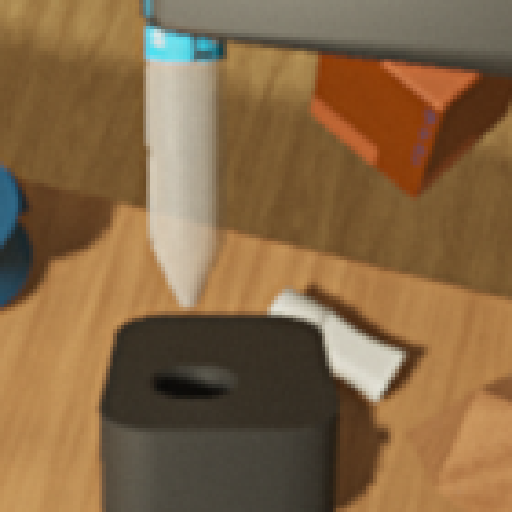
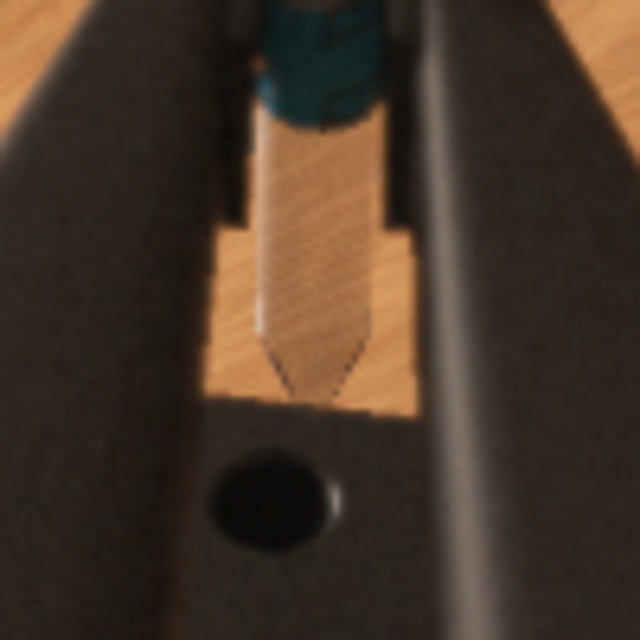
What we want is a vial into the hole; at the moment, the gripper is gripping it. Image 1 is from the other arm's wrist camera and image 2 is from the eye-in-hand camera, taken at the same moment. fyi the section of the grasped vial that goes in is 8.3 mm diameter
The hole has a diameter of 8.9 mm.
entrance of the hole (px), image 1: [193, 381]
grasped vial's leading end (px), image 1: [189, 303]
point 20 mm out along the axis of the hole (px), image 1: [191, 208]
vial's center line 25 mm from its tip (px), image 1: [187, 78]
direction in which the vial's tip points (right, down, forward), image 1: [0.00, 0.94, 0.35]
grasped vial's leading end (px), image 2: [311, 409]
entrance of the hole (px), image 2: [273, 499]
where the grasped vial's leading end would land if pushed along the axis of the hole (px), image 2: [309, 499]
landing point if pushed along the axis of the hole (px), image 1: [189, 372]
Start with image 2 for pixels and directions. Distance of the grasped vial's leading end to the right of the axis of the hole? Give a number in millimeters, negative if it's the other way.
2.7
